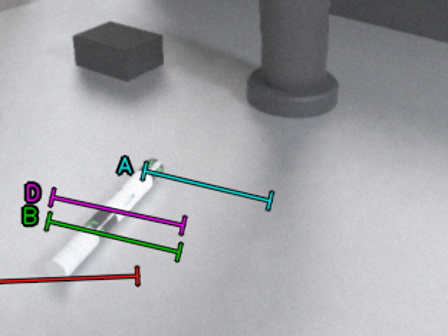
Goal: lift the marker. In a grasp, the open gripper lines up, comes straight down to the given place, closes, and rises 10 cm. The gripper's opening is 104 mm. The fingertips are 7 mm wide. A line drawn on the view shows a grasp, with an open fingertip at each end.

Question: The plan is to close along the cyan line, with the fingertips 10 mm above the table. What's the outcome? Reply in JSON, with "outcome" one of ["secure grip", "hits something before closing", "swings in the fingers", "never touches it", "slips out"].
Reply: {"outcome": "hits something before closing"}
